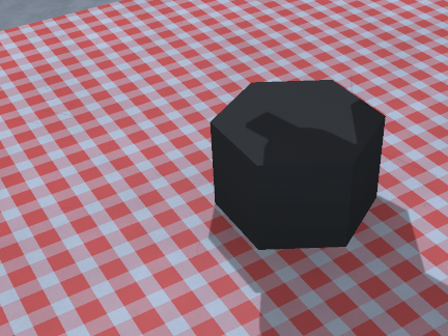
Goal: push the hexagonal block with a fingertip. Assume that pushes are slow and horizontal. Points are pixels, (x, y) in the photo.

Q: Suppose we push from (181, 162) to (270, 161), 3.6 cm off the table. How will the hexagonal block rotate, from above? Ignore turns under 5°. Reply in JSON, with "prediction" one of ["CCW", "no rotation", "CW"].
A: {"prediction": "CCW"}
